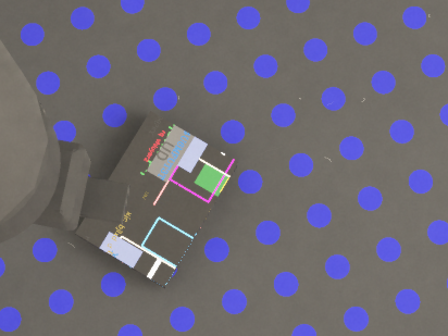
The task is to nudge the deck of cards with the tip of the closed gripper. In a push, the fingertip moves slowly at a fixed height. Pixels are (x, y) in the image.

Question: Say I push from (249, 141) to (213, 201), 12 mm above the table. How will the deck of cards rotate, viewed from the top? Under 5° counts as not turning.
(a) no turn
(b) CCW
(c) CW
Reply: c
